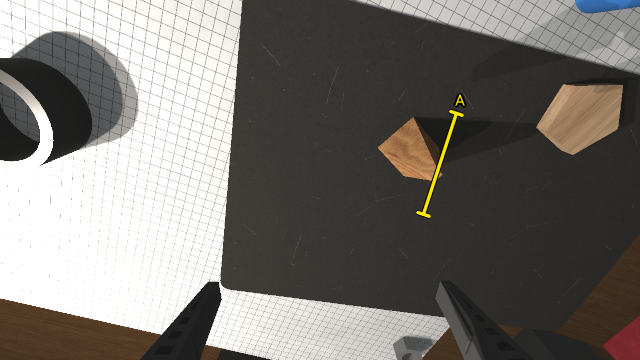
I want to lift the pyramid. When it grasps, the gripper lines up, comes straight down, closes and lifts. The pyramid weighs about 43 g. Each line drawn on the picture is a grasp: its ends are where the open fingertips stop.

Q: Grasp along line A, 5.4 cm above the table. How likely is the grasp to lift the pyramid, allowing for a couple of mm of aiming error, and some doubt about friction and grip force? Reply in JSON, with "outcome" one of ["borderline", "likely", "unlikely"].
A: {"outcome": "unlikely"}
